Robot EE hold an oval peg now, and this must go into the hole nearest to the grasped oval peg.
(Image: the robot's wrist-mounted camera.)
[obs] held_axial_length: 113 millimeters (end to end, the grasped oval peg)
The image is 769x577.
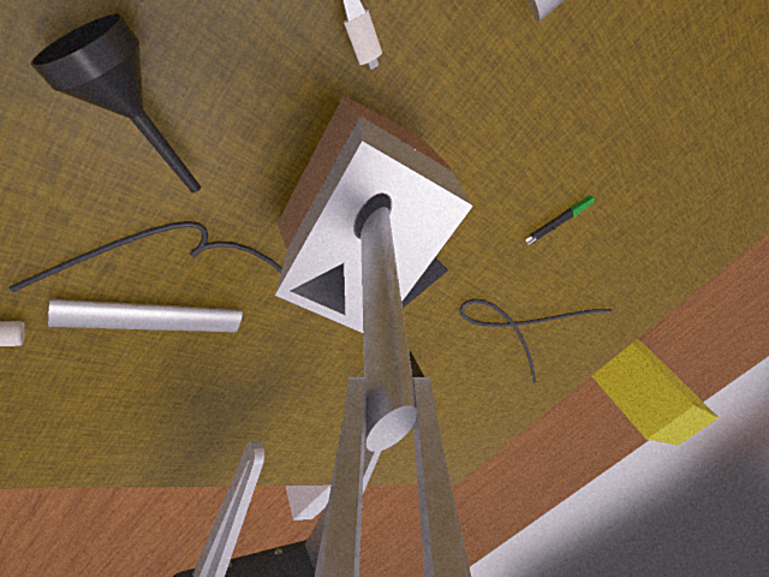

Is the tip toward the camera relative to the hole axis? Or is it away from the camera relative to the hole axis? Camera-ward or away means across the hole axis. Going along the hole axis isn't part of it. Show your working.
Tip at [374, 225], hole at [372, 216]
Gap along the axis ≈ 1.7 mm
Pushed straight in, it lands at [374, 224]
Its miss has a component of 7.7 px away from the camera
Scale that way ≈ 1.92 px/mm
Offset = 7.7 / 1.92 = 4.0 mm
=> away
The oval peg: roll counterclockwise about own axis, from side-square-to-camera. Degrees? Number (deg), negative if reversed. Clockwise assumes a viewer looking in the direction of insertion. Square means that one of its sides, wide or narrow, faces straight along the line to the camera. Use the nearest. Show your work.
Across its tip, its midline runs from [365, 221] to [383, 230]
Square to the camera, that would run from [364, 226] to [384, 225]
So it's rolled about 33° clockwise
=> -33
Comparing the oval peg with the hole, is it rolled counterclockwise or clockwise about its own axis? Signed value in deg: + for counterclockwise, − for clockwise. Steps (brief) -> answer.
Across its tip, its midline runs from [365, 221] to [383, 230]
Matched to the hole, that would run from [366, 221] to [383, 230]
So it's rolled about 2° counterclockwise
=> +2
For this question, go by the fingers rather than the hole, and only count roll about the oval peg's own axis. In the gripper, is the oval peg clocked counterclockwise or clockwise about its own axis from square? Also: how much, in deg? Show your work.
Across its tip, its midline runs from [365, 221] to [383, 230]
Square in the fingers, that would run from [364, 226] to [384, 225]
So it's rolled about 30° clockwise
=> clockwise, 30 degrees
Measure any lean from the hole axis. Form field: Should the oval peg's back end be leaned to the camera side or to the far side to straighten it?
The back end should be leaned 4° to the camera side.
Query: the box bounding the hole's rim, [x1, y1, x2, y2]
[355, 194, 390, 238]
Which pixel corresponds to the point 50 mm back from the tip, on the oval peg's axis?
[379, 289]
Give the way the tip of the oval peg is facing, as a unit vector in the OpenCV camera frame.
[-0.05, -0.59, 0.81]
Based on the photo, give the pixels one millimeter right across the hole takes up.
2.1
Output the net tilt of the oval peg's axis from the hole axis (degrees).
4 degrees
